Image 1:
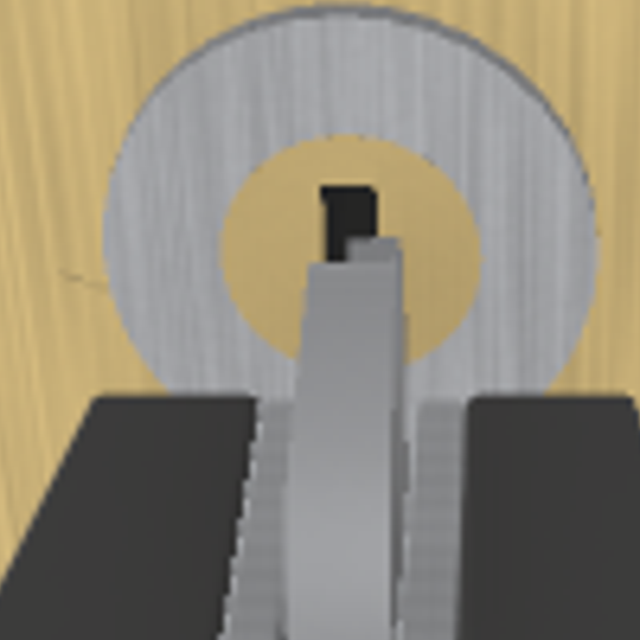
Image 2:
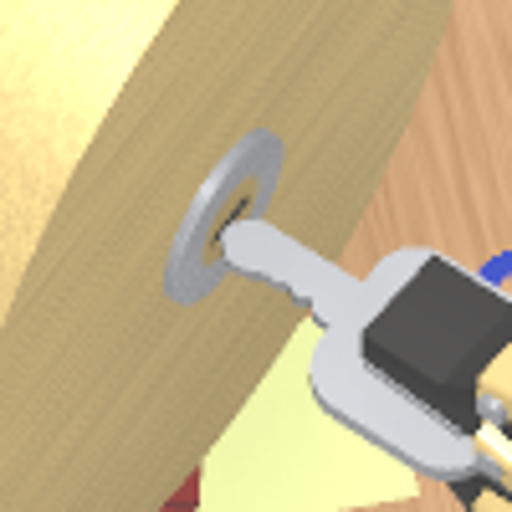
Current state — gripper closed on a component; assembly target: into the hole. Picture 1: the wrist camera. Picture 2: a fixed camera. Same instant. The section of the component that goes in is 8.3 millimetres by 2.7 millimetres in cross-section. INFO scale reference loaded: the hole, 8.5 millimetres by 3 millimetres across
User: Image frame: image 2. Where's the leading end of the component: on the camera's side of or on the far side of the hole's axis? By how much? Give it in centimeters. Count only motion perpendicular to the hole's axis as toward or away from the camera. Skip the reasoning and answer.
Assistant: Far side, 0.1 cm
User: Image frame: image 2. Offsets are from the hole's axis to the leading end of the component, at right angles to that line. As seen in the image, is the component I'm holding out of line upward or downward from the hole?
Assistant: downward
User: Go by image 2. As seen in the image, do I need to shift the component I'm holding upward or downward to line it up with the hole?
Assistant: upward
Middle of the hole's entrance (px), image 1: (351, 258)
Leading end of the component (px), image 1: (379, 283)
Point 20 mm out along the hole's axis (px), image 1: (329, 439)
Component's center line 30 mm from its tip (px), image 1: (365, 590)
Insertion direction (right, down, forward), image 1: [-0.02, -0.57, 0.82]
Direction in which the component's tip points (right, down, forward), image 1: [-0.04, -0.58, 0.81]
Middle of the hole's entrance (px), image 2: (230, 220)
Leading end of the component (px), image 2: (225, 234)
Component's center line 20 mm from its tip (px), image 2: (344, 308)
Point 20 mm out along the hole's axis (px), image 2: (350, 291)
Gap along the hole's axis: 0.0 cm
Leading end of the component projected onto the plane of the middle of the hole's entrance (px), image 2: (224, 233)
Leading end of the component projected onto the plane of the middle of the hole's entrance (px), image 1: (379, 282)
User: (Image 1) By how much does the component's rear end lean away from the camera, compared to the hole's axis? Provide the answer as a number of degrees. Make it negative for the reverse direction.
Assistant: 1
